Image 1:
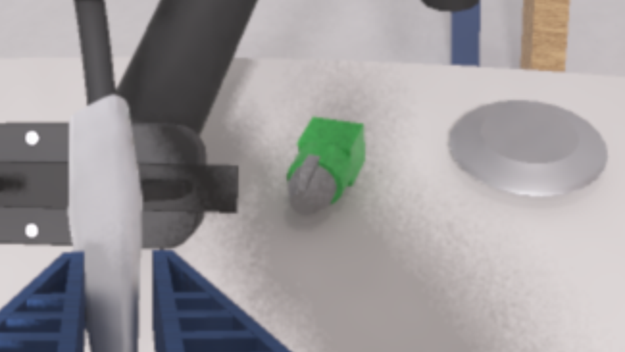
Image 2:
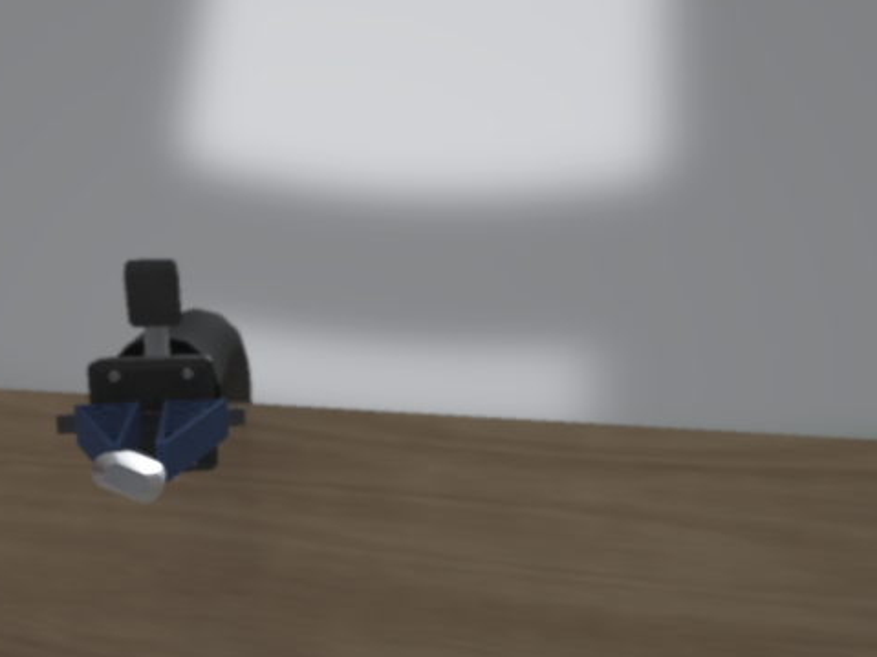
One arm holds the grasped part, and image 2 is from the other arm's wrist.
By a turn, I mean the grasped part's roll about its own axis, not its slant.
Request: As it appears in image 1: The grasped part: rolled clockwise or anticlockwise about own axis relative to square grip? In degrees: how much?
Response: Anticlockwise, 26.4°
